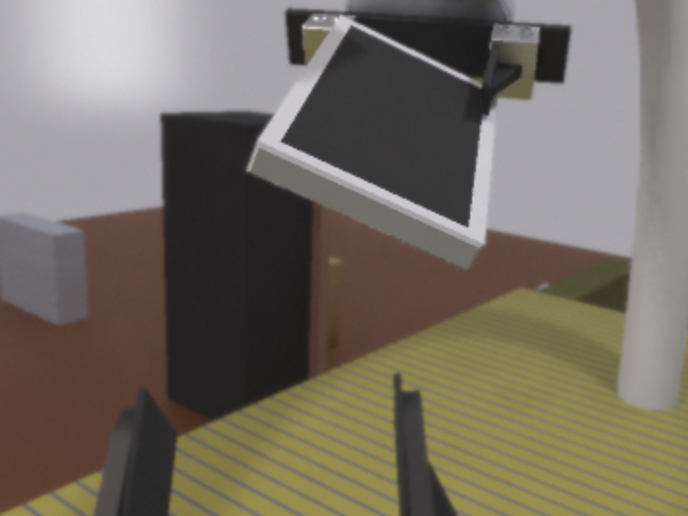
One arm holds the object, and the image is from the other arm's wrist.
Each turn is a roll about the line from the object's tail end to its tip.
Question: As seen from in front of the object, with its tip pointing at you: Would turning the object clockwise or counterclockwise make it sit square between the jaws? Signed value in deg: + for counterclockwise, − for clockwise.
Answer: +24
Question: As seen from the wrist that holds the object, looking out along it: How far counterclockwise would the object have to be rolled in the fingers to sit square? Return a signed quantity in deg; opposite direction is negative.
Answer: -24
